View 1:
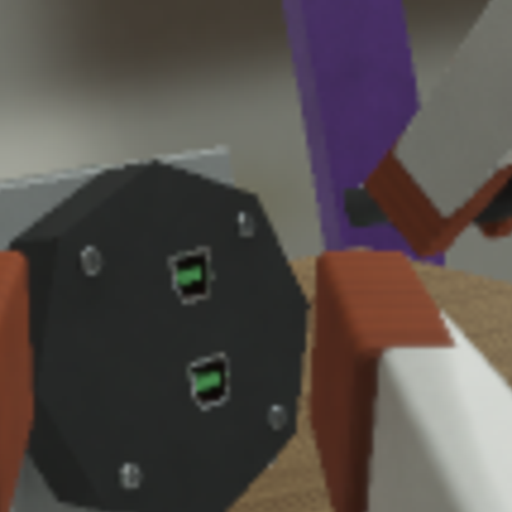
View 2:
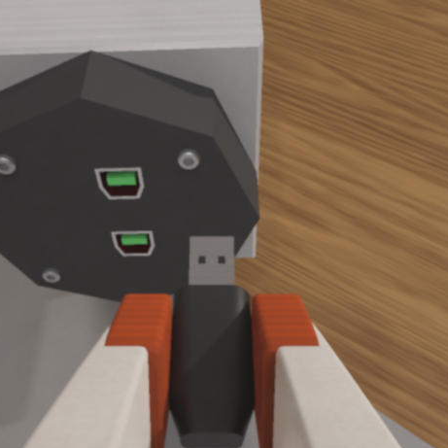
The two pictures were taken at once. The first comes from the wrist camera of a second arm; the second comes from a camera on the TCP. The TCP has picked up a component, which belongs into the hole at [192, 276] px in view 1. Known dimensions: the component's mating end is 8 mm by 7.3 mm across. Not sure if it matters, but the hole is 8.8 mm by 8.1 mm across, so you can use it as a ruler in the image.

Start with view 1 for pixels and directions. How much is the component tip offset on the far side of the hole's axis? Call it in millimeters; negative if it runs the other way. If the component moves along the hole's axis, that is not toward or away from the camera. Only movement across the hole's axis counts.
20.1
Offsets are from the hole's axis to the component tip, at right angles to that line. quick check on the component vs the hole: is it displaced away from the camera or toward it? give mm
away from the camera, 20.1 mm
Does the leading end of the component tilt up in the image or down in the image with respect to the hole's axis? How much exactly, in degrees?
0°
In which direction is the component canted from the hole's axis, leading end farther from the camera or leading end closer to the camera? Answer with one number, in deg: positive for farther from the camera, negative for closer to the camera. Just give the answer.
0
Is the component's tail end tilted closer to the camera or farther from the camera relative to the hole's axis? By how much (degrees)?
0°
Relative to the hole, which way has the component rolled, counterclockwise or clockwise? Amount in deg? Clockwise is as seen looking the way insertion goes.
2° clockwise
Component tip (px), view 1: (357, 206)
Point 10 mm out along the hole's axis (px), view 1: (227, 274)
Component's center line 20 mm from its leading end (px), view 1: (441, 197)
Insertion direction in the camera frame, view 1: [-0.65, 0.07, 0.75]
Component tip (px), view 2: (211, 248)
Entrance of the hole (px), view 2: (121, 183)
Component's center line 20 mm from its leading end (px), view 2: (211, 339)
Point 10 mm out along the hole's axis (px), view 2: (116, 216)
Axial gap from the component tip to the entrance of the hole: 26.6 mm
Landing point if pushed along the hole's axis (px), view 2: (211, 153)
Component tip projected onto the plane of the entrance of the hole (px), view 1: (259, 217)
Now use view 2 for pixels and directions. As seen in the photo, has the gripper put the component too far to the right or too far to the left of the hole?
It has put it too far to the right.
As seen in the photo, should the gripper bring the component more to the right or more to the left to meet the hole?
It should bring it more to the left.
